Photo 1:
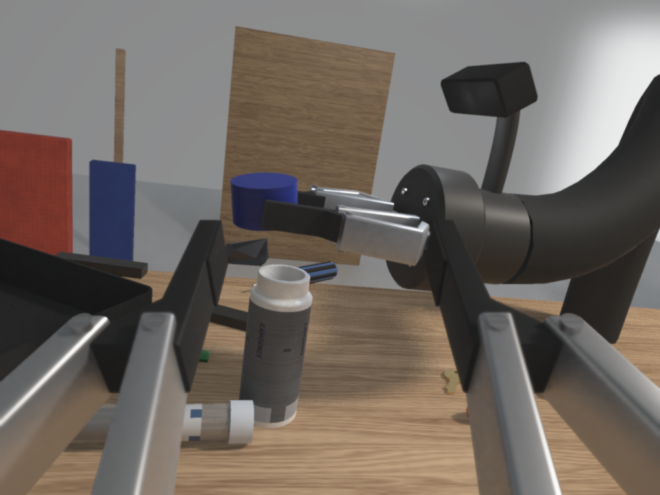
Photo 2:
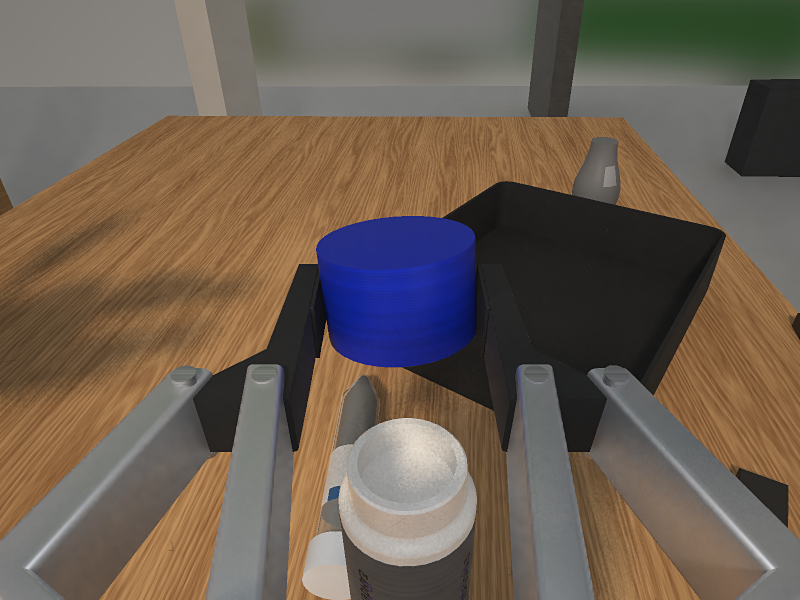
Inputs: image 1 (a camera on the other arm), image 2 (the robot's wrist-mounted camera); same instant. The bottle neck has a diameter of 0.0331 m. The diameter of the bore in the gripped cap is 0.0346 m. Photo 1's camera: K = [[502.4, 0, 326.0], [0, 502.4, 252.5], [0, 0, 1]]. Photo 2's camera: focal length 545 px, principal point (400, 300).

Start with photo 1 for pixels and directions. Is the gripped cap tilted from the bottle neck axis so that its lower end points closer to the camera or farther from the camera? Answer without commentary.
farther
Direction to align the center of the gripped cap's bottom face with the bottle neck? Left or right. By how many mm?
right, 15.2 mm
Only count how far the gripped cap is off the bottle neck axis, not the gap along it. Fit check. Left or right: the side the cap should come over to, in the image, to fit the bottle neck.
Right
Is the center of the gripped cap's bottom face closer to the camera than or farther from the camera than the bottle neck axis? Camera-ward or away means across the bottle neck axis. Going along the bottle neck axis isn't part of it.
closer
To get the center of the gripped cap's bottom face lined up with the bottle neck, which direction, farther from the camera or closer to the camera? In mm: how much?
farther, 3.4 mm
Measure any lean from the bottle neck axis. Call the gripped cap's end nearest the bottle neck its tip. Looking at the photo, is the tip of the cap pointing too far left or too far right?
It's pointing too far right.
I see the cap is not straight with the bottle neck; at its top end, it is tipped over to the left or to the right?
It is tipped to the left.
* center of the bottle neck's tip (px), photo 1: (284, 273)
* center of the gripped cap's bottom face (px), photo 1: (265, 220)
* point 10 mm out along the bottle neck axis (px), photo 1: (286, 258)
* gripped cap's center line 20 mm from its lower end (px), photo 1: (264, 188)
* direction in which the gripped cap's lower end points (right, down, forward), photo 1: [-0.02, 0.93, 0.38]
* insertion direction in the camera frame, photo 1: [-0.14, 0.95, 0.29]
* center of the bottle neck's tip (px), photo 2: (406, 460)
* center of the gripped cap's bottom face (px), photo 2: (402, 328)
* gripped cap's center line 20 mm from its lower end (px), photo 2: (396, 257)
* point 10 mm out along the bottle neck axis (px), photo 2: (406, 435)
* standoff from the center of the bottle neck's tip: 33.4 mm
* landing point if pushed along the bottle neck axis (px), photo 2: (404, 418)
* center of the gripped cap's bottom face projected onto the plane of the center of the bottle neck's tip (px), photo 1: (259, 272)
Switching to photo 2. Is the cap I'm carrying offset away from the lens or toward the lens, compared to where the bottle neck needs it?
It's offset away from the lens.
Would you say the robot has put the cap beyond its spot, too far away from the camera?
Yes
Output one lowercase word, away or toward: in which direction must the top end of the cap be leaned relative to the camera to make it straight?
toward
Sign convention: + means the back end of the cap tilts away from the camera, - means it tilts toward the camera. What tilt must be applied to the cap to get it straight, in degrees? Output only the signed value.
-8
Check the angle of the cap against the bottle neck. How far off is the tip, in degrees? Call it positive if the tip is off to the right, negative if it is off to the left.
+3°
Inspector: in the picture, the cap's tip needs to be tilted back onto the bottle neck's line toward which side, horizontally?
Left
